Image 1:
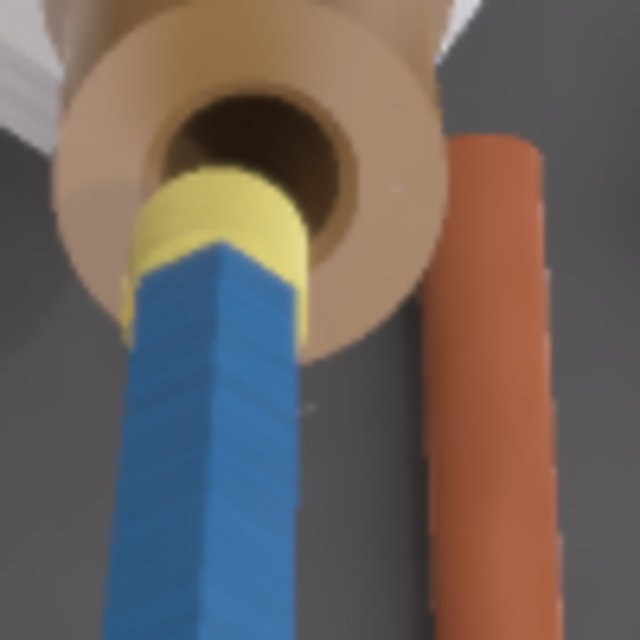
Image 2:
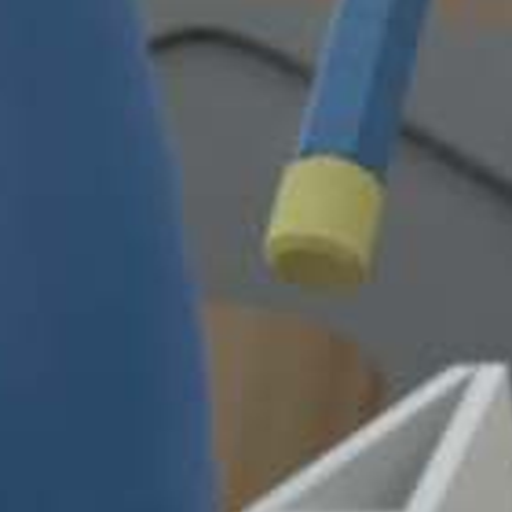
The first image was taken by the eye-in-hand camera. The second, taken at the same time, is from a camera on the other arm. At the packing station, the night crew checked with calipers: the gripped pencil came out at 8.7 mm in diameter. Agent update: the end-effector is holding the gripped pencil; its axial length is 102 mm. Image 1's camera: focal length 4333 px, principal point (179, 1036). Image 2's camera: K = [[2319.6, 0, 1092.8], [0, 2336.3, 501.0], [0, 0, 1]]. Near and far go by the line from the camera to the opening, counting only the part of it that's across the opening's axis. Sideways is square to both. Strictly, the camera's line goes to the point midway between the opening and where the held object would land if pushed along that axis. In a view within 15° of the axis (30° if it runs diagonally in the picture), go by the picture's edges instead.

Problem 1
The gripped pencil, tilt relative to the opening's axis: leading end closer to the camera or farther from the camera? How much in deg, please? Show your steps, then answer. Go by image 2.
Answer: Leading end at (312, 271)
20 mm back along its center line: (358, 93)
If it were straight, that would be at (354, 91)
The difference has a component of 0.7 px farther from the camera
At about 6.24 px/mm, that's 0.7 / 6.24 = 0.1 mm
Its rear end leans asin(0.1 / 20) = 0° that way
So: 0°

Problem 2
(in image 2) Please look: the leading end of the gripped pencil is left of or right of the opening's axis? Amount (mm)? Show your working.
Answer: Leading end at (312, 271), opening at (267, 367)
Gap along the axis ≈ 10.4 mm
Pushed straight in, it lands at (288, 371)
Its miss has a component of 20.8 px right
Scale that way ≈ 12.15 px/mm
Offset = 20.8 / 12.15 = 1.7 mm
So: 1.7 mm right
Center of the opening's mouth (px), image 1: (250, 186)
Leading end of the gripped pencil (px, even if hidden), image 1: (219, 247)
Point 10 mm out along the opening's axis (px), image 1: (251, 257)
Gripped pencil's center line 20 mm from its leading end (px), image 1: (209, 408)
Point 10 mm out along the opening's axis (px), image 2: (291, 271)
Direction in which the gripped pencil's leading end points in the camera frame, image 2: [-0.05, 0.87, -0.48]
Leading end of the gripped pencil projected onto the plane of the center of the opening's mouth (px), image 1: (219, 172)
